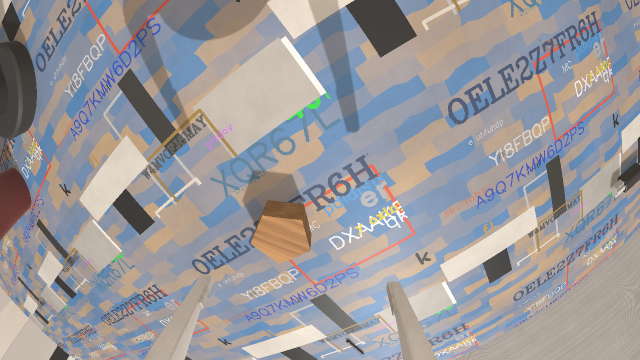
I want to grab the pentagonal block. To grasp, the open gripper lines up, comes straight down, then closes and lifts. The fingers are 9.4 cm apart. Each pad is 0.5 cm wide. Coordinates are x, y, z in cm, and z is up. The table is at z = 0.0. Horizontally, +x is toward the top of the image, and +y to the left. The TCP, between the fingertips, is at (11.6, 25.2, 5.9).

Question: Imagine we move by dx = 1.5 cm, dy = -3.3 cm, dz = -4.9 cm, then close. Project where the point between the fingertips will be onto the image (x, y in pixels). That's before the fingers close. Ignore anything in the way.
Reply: (354, 211)

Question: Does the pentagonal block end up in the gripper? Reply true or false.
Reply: false

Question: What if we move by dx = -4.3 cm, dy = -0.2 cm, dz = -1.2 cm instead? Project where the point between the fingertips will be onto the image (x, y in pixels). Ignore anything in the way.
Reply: (306, 316)

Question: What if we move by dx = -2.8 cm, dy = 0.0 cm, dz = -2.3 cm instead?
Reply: (302, 288)
